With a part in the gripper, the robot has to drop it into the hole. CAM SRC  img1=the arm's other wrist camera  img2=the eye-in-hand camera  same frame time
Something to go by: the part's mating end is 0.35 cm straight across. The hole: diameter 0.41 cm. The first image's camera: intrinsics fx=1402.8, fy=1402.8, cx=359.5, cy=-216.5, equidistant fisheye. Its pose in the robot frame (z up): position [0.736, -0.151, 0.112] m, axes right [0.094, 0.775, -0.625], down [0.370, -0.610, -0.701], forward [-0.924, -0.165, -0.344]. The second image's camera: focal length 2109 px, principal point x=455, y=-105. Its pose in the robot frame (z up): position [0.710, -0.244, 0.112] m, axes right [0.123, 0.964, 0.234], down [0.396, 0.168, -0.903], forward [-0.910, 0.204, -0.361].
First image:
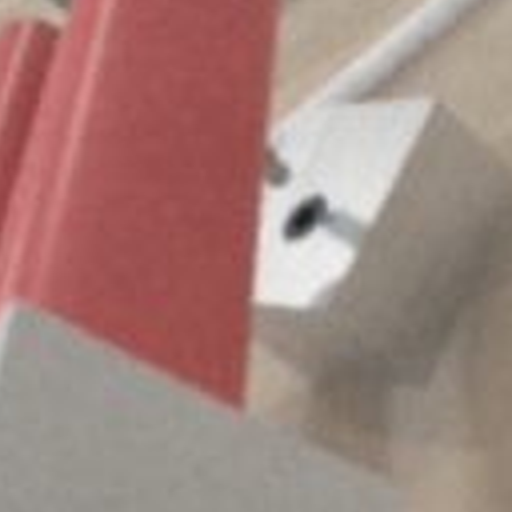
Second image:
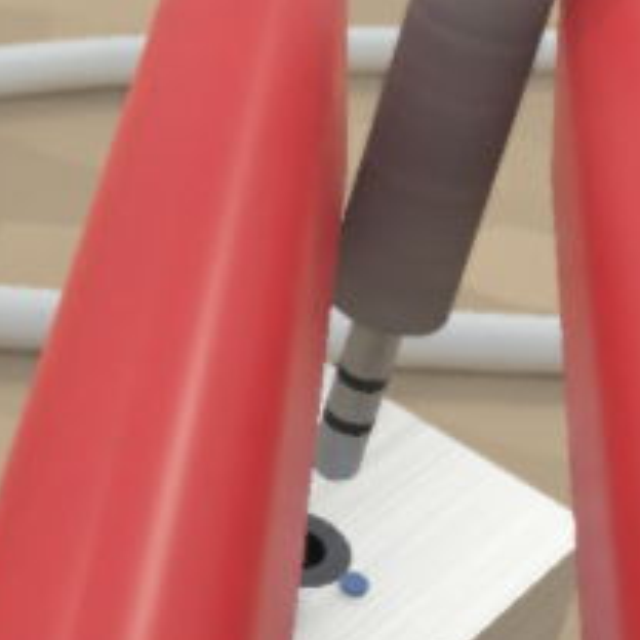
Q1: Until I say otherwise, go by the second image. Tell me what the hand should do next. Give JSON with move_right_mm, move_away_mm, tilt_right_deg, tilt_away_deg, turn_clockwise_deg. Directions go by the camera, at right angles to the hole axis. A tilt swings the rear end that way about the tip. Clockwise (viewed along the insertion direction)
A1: {"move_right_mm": -1.0, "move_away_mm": -1.8, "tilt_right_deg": -2, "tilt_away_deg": 0, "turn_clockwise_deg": 0}
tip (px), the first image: x=283, y=180
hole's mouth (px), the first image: x=304, y=218
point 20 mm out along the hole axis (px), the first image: x=198, y=124
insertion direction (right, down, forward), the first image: [0.62, 0.70, 0.34]
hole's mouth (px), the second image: x=296, y=548
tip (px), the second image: x=332, y=469
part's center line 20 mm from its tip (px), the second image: x=411, y=220
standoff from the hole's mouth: 5.6 mm
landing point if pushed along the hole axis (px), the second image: x=314, y=535
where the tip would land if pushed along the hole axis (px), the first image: x=312, y=205

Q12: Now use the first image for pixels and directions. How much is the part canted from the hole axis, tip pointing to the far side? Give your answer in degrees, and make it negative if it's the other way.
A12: 1.2
